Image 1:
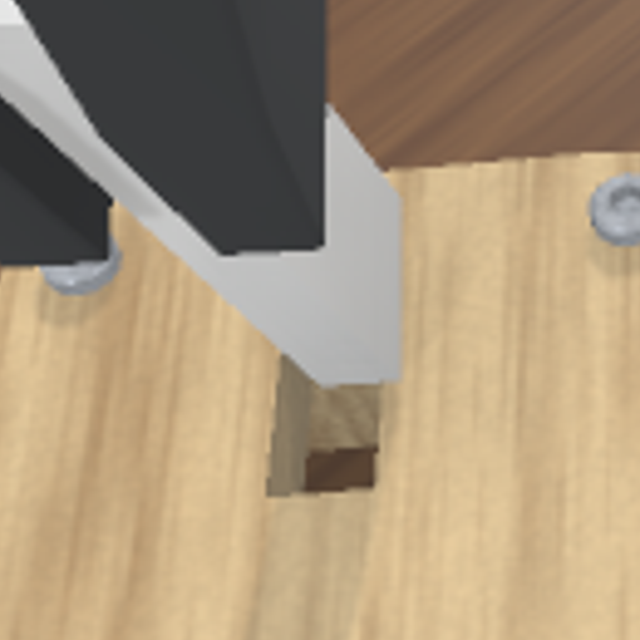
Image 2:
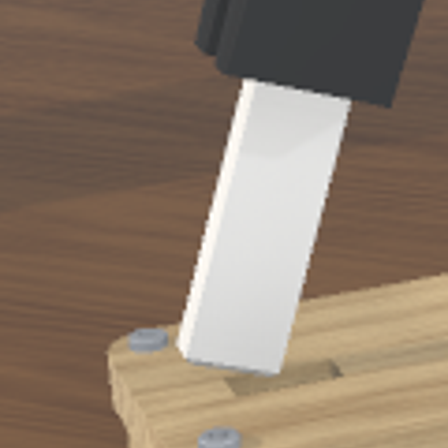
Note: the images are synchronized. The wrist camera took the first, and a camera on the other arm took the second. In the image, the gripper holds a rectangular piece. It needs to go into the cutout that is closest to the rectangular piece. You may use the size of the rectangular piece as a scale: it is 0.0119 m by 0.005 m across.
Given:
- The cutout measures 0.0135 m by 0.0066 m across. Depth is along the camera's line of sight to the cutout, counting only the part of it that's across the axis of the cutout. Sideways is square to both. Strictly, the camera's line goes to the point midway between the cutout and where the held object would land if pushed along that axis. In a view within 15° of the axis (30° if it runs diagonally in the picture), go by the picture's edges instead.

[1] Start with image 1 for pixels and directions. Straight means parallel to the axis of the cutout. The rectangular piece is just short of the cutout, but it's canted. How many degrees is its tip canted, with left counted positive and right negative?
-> -7°
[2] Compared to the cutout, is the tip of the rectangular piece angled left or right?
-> Right.
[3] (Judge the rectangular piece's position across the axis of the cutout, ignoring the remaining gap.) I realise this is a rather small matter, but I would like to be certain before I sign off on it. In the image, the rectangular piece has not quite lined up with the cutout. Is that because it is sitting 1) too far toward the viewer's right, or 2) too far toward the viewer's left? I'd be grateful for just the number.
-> 1
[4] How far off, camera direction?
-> 5.0 mm too far from the camera.
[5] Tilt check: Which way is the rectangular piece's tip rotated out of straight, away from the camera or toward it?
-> The tip is rotated 19° away from the camera.
